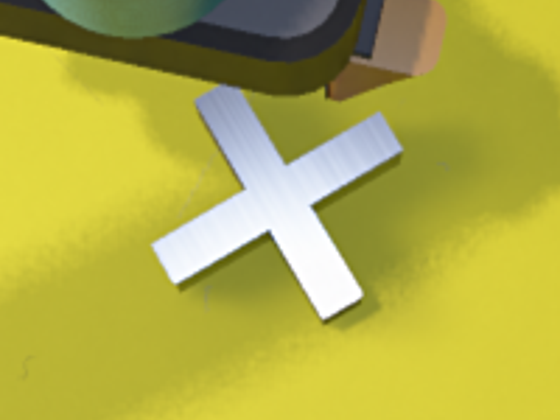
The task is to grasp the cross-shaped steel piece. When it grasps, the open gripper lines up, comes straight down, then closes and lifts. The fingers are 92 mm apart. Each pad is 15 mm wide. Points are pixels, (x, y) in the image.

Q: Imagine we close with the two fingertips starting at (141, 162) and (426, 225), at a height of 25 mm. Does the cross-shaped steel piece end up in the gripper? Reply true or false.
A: true
